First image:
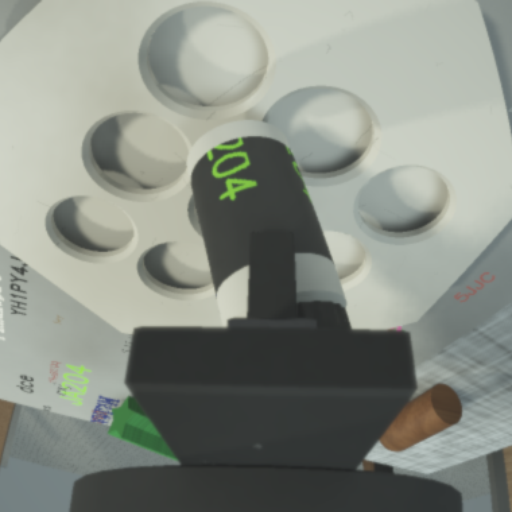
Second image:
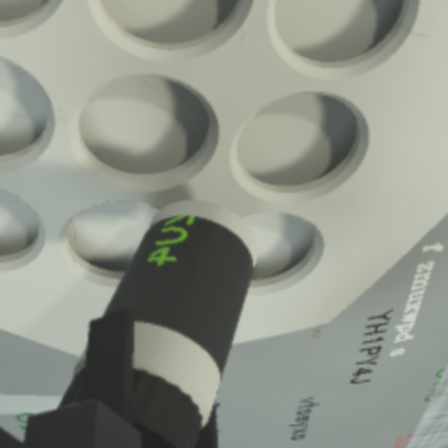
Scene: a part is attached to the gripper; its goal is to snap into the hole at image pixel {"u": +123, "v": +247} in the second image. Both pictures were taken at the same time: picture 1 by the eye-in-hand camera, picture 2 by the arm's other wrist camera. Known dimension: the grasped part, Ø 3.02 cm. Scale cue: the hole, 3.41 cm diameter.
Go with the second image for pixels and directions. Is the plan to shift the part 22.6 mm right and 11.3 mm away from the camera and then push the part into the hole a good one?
Not yet. That move goes the wrong way. Swing the part's tail end 19° right and 5° away from the camera, pivoting on its leading end. Shift the part 22.6 mm left and 11.3 mm away from the camera. Then push it straight in.

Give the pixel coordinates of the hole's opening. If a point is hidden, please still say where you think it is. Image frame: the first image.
(320, 139)

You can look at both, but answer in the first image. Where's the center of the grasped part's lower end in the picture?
(236, 153)

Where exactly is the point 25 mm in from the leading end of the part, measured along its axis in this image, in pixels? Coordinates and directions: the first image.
(257, 219)

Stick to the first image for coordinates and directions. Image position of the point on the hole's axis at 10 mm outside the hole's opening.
(323, 157)

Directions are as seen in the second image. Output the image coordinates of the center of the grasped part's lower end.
(204, 239)

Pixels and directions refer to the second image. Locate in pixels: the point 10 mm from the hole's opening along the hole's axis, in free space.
(123, 273)

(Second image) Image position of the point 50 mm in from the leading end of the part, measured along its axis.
(145, 382)

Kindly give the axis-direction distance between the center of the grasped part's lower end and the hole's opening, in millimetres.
9.0 mm

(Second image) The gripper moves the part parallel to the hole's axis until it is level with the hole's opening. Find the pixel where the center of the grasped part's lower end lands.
(201, 216)

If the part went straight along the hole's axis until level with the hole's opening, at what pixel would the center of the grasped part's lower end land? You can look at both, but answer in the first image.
(238, 137)

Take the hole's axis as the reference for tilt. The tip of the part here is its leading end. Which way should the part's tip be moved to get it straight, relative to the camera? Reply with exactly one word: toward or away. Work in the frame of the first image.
away

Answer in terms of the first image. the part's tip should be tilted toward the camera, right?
no
